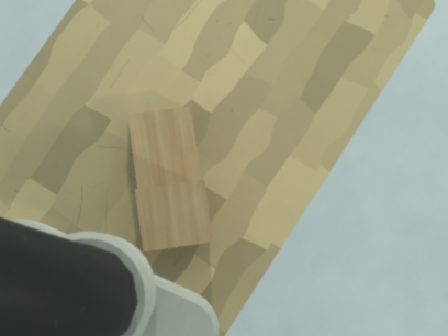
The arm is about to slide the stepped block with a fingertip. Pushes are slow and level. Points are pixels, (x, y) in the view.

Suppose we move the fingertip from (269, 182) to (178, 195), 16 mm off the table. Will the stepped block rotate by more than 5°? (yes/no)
no

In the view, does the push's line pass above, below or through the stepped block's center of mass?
Through it

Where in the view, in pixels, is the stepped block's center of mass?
(171, 196)

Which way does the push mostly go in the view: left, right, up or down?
left
